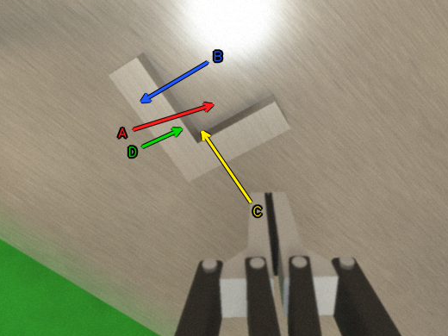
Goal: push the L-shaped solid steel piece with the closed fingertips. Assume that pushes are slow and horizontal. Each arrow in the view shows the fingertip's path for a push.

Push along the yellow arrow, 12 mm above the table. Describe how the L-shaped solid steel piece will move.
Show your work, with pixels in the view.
The push goes from (250, 201) to (202, 132).
In the view, it goes mostly up.
The center of mass is at (198, 124).
The push's line passes through the center of mass.
Pushing up, through the center of mass, slides it with almost no turn.
Answer: It slides along with almost no turn.
